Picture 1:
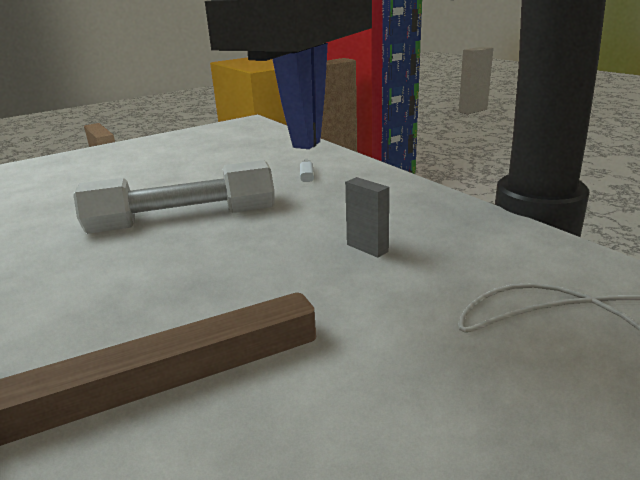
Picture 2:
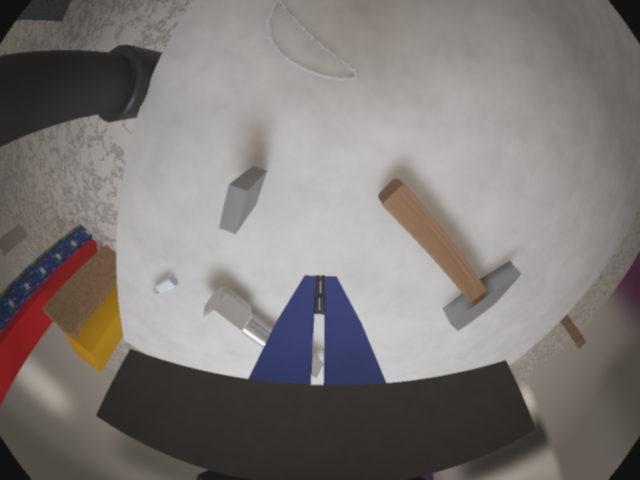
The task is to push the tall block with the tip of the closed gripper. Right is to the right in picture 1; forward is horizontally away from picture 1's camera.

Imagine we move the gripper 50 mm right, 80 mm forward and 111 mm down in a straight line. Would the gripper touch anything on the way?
Yes.
